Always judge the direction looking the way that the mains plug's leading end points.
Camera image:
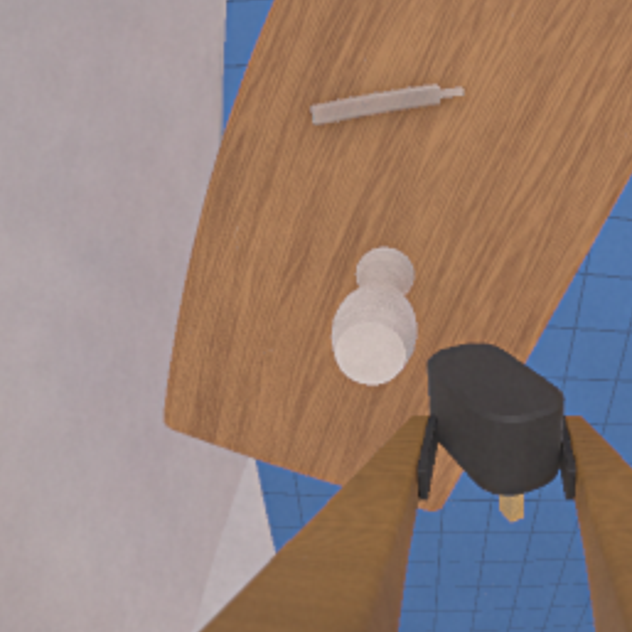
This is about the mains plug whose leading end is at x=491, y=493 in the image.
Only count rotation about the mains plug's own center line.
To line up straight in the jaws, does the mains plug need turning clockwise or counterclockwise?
Clockwise
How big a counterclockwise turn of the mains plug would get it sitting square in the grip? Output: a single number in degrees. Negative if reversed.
-31
